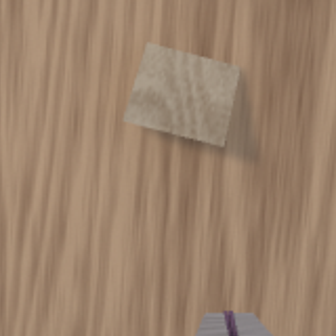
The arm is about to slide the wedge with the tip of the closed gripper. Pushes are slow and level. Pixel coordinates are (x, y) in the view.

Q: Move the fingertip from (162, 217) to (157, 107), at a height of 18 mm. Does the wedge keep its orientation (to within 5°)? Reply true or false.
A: false
